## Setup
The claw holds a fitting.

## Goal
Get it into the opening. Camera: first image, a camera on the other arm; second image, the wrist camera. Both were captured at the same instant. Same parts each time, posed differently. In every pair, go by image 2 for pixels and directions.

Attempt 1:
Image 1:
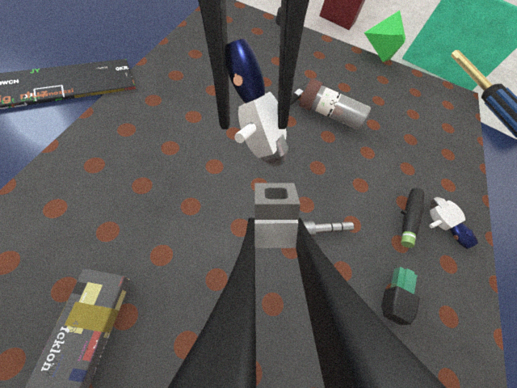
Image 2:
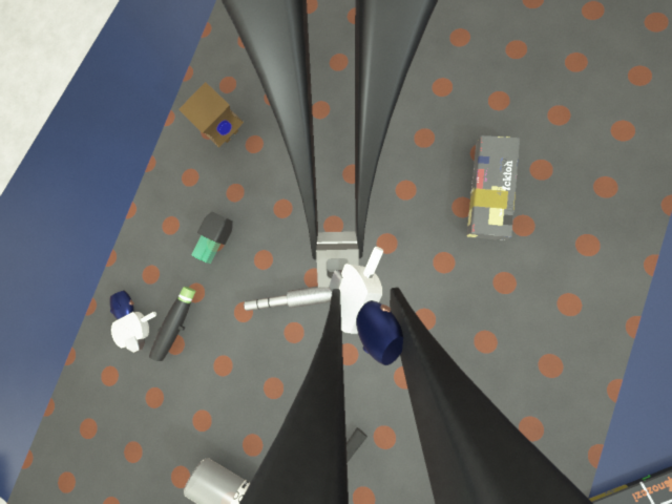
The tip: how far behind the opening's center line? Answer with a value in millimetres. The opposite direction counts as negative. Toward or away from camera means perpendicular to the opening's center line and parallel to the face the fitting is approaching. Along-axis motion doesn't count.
-4.7

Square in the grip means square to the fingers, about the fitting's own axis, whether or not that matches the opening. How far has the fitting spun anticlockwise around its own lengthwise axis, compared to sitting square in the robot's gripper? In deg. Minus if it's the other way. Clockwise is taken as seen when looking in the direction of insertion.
-22.7

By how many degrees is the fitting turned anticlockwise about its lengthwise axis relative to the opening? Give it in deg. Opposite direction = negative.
-21.4

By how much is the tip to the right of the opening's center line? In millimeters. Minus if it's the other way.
-0.1

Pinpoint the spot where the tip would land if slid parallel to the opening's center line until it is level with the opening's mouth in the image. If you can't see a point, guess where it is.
(337, 258)

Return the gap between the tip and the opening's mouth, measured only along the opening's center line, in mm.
15.4 mm

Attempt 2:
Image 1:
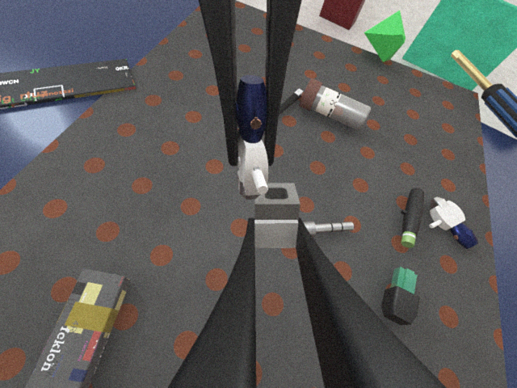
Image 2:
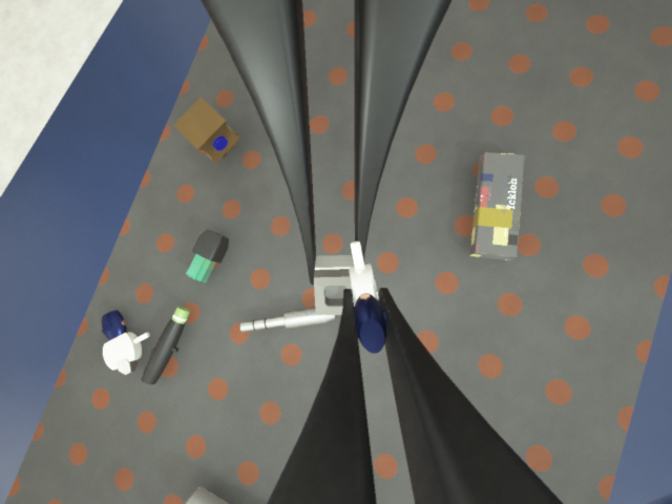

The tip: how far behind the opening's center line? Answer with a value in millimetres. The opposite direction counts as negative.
-7.8

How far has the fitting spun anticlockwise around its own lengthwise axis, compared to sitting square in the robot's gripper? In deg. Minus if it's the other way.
10.0

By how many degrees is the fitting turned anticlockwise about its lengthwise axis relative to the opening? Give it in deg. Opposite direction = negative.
10.1

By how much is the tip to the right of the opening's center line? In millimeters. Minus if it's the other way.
11.2

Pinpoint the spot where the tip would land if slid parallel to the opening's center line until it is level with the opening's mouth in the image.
(362, 277)

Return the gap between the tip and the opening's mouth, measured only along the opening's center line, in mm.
3.5 mm

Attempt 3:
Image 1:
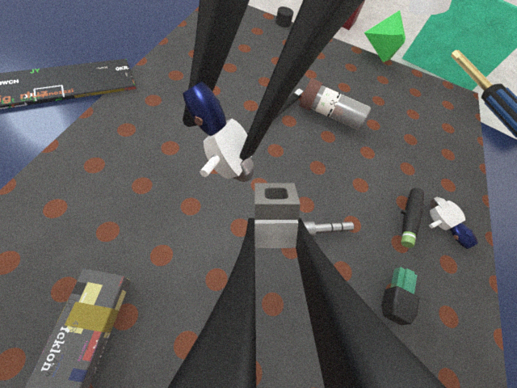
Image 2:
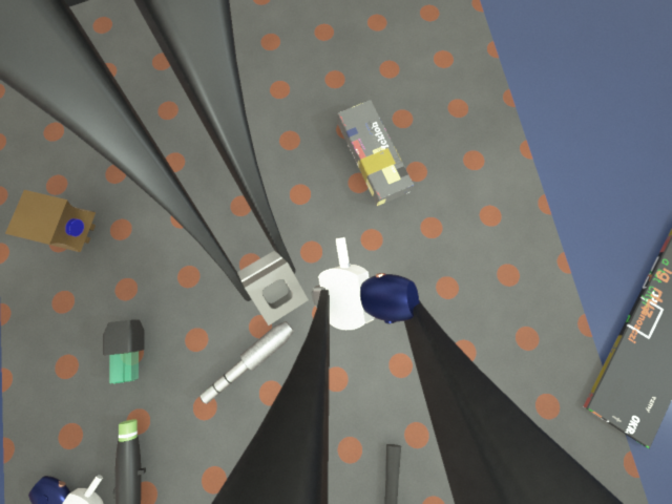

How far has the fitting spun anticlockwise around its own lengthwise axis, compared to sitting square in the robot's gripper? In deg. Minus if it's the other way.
11.8

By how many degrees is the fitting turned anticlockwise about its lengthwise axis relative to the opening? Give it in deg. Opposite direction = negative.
-22.9

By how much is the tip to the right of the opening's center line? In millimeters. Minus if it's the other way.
14.0

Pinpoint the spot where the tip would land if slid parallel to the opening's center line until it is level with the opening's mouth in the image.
(313, 293)

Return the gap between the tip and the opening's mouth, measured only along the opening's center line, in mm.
3.0 mm
